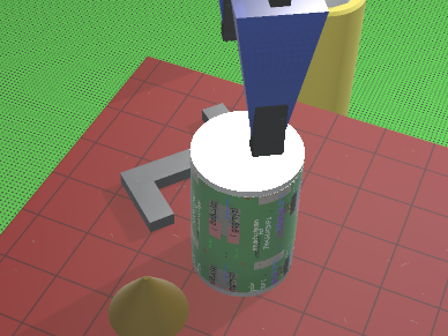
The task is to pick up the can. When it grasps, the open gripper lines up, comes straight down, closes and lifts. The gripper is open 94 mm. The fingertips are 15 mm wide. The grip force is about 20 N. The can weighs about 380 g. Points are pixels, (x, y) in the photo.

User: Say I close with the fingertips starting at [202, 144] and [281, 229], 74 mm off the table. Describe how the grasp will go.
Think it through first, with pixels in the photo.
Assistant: Way in: clear.
The fingers overlap it by 36 mm from their tips.
Width at the pads: 74 mm
Once gripped, the pads press on it head-on.
Weight: about 380 g
Center of mass: [244, 205], 3 mm horizontally from the middle of where it's gripped
The pads can hold that.
Answer: It's held firmly, and lifts cleanly.
